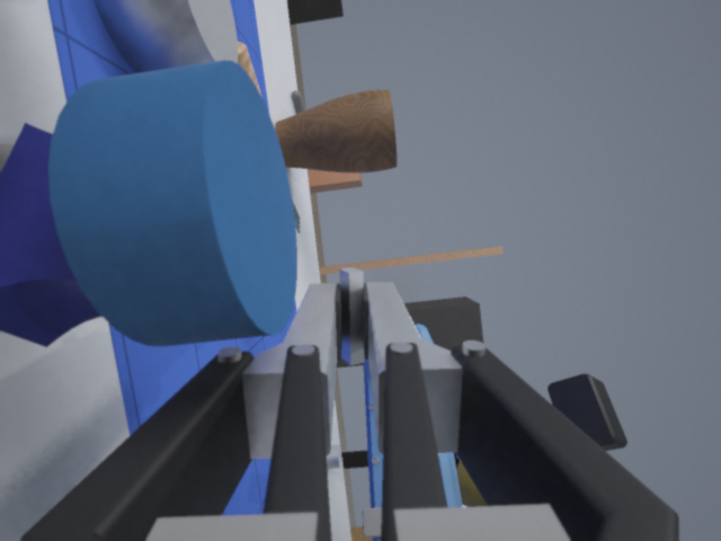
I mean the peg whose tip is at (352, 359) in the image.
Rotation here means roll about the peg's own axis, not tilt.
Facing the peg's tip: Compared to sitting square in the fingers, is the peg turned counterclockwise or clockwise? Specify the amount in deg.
Clockwise, 28 degrees
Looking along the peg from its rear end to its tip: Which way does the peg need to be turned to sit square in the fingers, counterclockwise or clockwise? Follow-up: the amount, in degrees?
Clockwise, 28 degrees
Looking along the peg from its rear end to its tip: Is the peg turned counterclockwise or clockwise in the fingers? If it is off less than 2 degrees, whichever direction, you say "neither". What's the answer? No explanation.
Counterclockwise
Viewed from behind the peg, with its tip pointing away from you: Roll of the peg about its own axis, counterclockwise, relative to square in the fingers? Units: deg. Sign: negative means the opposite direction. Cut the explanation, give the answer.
28
